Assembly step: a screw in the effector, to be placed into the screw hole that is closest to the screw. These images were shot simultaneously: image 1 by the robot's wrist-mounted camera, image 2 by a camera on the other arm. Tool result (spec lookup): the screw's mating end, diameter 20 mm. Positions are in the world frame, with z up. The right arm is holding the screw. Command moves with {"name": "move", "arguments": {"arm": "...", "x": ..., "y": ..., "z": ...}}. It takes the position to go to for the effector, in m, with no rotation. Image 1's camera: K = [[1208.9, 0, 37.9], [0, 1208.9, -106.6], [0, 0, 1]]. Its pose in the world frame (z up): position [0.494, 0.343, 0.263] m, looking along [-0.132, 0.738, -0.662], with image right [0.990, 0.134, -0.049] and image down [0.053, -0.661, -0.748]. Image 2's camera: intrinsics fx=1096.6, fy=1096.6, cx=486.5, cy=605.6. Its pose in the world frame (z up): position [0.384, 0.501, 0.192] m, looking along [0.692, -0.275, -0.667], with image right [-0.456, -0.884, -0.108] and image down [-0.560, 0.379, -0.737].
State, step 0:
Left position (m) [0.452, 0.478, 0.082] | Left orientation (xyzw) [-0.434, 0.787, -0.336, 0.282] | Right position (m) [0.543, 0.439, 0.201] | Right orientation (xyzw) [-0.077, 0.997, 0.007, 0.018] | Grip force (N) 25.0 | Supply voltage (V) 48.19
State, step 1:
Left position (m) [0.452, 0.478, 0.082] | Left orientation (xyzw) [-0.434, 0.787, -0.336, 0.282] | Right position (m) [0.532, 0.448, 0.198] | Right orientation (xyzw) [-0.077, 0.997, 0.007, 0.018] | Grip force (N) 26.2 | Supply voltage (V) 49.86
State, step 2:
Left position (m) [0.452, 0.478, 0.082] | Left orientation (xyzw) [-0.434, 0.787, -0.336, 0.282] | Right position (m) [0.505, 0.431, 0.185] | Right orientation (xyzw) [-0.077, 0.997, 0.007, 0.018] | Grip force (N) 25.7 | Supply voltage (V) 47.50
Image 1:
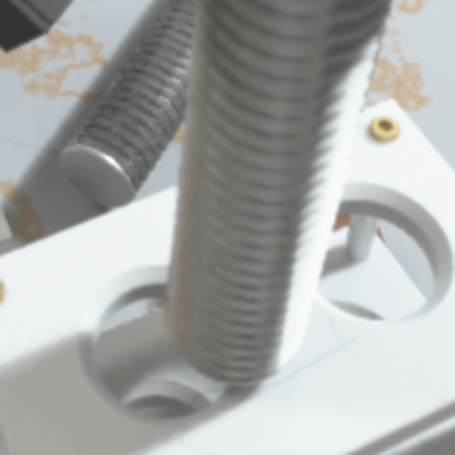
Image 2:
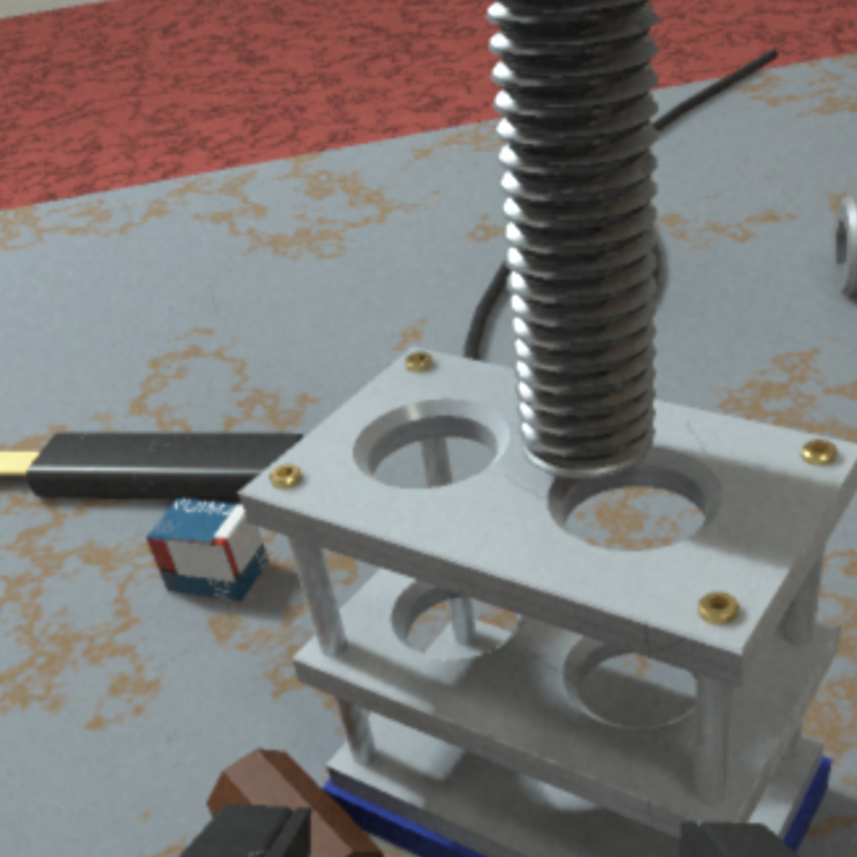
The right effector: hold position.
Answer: {"name": "move", "arguments": {"arm": "right", "x": 0.505, "y": 0.431, "z": 0.185}}
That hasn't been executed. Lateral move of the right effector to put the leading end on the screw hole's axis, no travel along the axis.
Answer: {"name": "move", "arguments": {"arm": "right", "x": 0.495, "y": 0.429, "z": 0.185}}
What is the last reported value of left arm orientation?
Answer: [-0.434, 0.787, -0.336, 0.282]
